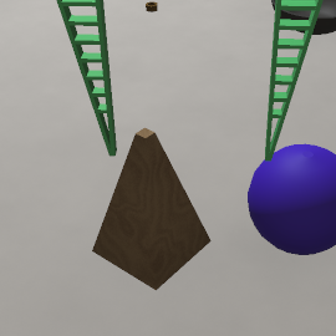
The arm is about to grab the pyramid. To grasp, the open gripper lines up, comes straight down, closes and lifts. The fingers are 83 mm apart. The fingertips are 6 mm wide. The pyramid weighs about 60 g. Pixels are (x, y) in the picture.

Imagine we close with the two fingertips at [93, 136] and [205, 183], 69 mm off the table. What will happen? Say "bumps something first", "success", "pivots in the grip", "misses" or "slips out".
success
